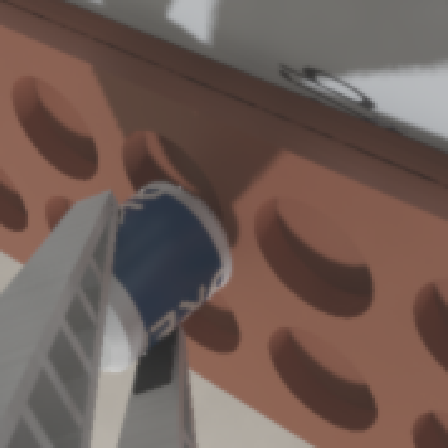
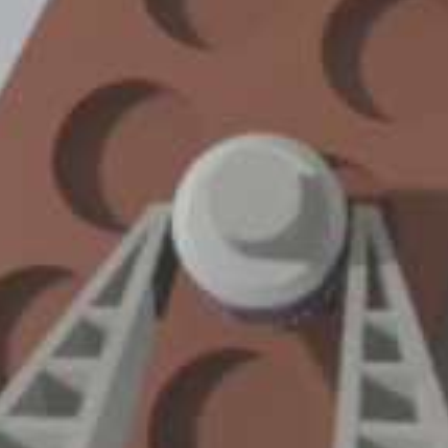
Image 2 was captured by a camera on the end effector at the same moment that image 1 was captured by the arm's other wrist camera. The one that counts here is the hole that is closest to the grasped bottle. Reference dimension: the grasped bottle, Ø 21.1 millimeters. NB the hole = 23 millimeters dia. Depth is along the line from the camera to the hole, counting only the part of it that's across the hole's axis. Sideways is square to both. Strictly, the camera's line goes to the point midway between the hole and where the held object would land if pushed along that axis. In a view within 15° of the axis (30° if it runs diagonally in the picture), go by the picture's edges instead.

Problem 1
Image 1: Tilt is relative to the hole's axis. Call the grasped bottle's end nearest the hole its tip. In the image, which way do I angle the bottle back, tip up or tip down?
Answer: Tip up
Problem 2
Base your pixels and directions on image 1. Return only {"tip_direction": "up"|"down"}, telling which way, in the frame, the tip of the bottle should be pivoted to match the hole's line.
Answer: {"tip_direction": "up"}
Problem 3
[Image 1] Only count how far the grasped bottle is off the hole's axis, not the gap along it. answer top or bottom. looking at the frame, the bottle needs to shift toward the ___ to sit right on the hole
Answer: top
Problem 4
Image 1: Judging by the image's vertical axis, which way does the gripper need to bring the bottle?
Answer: Up
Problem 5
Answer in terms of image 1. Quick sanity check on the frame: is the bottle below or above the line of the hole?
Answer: Below
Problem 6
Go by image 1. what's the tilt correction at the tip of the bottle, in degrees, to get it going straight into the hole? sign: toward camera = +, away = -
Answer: +2°
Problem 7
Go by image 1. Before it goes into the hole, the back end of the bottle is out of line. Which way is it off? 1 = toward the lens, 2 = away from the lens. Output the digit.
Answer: 1
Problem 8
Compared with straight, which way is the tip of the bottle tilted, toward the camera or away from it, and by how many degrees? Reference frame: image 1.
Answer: Away from the camera, 2°
